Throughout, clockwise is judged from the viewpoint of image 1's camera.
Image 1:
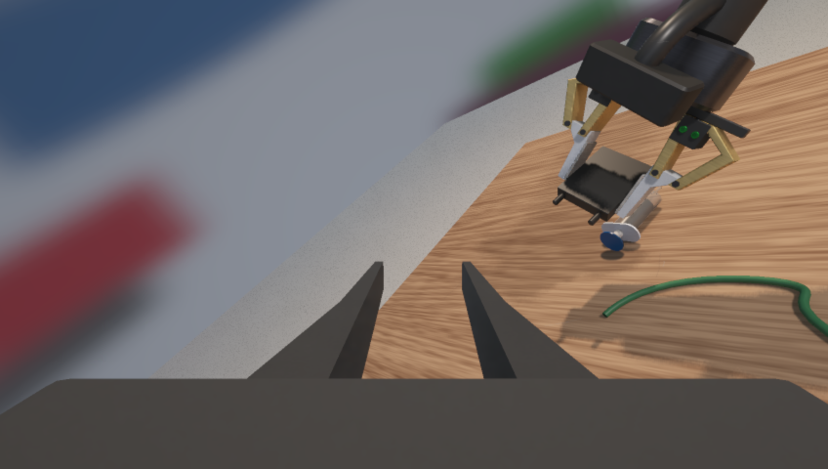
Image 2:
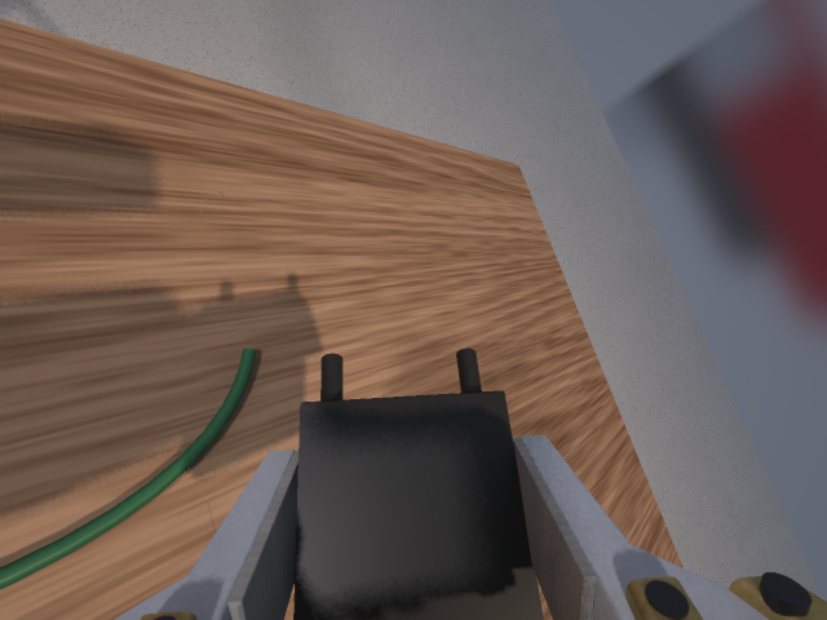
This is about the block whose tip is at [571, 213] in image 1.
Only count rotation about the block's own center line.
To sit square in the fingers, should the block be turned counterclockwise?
No
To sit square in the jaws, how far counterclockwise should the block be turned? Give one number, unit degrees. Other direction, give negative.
-8
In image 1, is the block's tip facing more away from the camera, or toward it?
Toward
